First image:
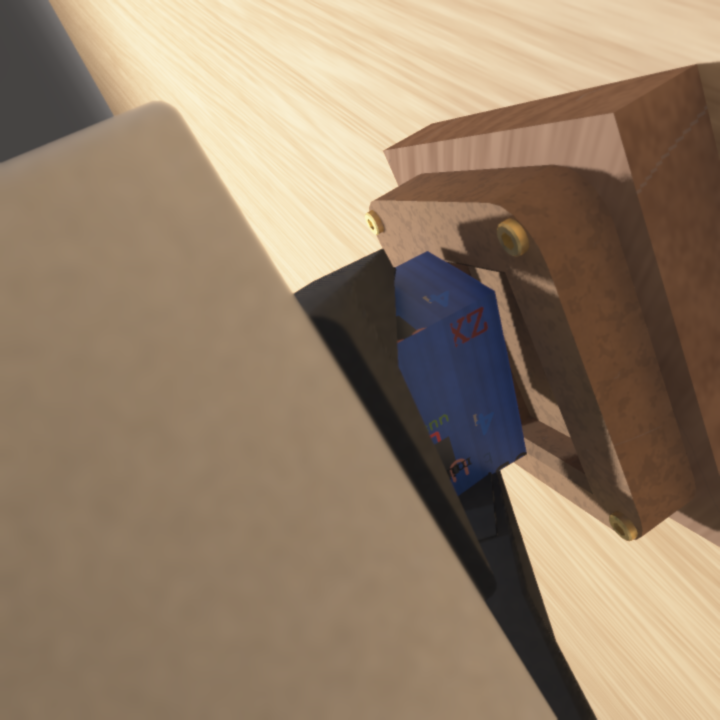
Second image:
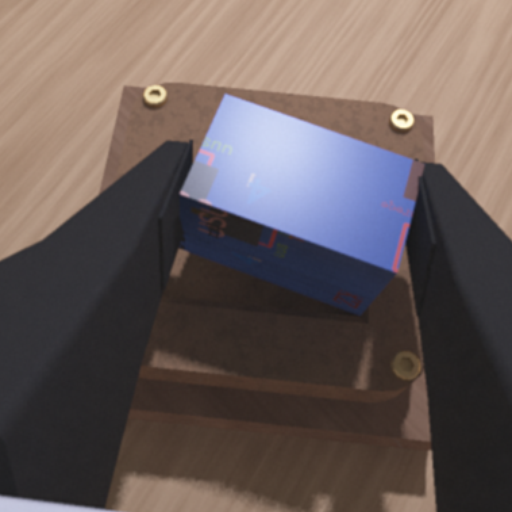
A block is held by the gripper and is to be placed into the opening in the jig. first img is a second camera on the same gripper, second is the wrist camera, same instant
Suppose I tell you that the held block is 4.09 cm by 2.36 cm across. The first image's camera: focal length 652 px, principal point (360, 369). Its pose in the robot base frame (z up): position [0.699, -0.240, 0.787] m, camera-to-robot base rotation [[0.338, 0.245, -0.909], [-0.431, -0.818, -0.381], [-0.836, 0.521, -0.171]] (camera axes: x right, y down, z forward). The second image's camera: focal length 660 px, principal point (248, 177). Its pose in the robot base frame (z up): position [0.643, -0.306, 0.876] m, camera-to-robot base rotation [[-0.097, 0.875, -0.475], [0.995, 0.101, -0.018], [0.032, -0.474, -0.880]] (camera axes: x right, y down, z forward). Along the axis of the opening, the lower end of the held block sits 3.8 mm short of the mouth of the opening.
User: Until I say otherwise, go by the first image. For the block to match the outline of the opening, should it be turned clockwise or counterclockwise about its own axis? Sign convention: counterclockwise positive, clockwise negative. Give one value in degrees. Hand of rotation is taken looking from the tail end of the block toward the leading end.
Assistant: 14

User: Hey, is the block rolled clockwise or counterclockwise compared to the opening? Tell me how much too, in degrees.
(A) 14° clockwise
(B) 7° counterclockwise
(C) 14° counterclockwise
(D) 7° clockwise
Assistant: A

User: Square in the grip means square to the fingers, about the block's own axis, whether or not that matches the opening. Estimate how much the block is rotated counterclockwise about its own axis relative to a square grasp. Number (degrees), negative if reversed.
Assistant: -13

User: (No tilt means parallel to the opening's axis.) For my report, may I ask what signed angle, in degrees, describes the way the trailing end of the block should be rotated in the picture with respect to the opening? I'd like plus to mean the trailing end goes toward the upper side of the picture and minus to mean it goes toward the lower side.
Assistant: -3°

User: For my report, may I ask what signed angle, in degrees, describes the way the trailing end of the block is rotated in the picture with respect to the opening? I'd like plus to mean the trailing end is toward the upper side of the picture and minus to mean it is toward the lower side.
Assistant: +3°

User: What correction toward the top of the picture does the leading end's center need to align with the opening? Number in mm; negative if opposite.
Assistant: -5.6

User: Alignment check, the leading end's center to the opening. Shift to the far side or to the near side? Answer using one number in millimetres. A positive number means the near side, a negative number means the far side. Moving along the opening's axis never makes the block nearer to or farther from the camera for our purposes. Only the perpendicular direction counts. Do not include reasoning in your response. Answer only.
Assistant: -3.1

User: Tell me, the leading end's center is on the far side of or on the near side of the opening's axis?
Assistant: Near side

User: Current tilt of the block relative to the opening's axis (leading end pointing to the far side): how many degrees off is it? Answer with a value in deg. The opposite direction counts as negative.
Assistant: 2

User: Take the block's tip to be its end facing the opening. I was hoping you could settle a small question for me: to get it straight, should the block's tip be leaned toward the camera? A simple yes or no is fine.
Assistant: Yes
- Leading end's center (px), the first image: (478, 354)
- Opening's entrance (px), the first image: (503, 369)
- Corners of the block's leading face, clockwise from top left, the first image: (427, 250), (495, 290), (527, 454), (465, 400)
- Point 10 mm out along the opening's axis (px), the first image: (465, 394)
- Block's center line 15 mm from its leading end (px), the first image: (416, 388)
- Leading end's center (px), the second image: (285, 234)
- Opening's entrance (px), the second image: (255, 237)
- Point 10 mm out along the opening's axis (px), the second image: (257, 219)
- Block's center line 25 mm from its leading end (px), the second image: (305, 181)
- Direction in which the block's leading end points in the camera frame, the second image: [-0.10, 0.47, 0.88]
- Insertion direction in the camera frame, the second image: [-0.03, 0.47, 0.88]
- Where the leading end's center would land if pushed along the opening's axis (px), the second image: (284, 240)
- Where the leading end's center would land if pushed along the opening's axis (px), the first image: (493, 344)

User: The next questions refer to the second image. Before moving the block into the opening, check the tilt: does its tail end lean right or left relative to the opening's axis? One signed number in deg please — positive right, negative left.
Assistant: 4

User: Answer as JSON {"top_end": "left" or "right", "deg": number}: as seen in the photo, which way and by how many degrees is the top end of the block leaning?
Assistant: {"top_end": "right", "deg": 4}
